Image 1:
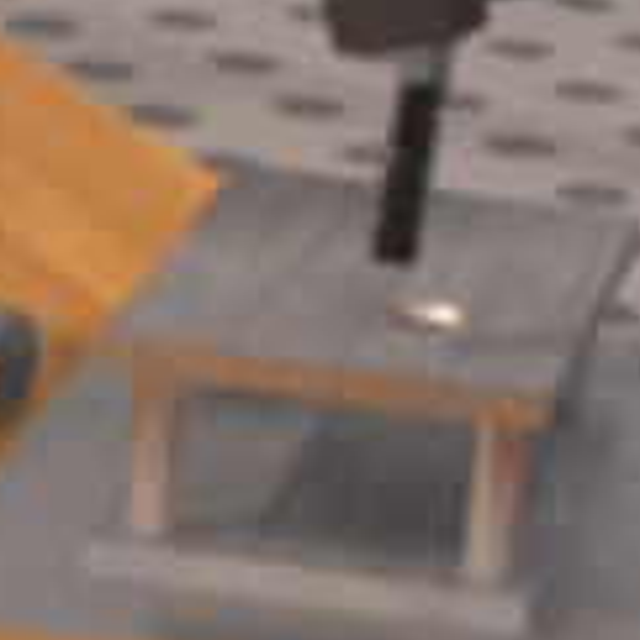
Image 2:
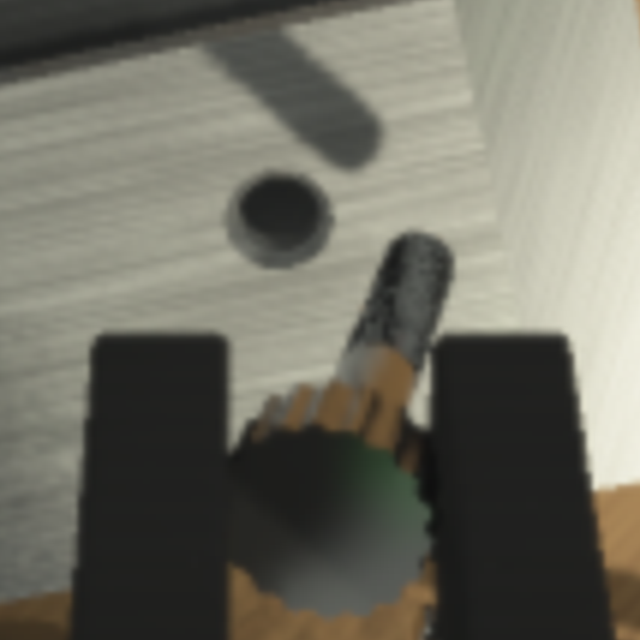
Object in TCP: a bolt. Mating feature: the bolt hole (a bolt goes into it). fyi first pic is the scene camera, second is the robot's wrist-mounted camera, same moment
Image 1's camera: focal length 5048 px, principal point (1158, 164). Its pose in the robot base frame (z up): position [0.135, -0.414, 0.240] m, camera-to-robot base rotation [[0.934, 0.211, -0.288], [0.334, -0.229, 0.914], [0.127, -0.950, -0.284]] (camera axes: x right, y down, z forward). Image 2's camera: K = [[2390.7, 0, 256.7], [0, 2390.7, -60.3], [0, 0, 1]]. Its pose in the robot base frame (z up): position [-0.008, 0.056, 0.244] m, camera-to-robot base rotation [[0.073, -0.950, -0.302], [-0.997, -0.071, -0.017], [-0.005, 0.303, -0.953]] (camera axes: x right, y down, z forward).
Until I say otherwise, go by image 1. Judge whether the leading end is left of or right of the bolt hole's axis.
left
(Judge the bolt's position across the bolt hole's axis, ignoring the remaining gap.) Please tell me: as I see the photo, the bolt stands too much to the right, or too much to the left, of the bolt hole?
Too much to the left
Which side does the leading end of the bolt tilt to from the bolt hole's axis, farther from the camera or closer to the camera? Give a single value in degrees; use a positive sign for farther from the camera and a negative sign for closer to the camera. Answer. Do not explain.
-12
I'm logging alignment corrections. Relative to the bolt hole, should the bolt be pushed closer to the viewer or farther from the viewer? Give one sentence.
It should be pushed farther from the viewer.
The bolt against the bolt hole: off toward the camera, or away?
toward the camera
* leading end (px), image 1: (391, 265)
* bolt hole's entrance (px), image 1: (423, 318)
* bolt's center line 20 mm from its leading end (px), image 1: (423, 78)
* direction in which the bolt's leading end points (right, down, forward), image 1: [-0.18, 0.98, 0.07]
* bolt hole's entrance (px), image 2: (279, 219)
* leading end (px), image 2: (420, 263)
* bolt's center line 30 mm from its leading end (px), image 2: (349, 451)
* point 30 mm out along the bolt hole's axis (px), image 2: (280, 393)
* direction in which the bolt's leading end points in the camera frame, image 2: [0.23, -0.30, 0.93]
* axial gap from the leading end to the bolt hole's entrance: 9 mm
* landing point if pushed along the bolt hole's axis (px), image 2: (413, 215)
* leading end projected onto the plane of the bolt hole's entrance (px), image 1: (384, 348)
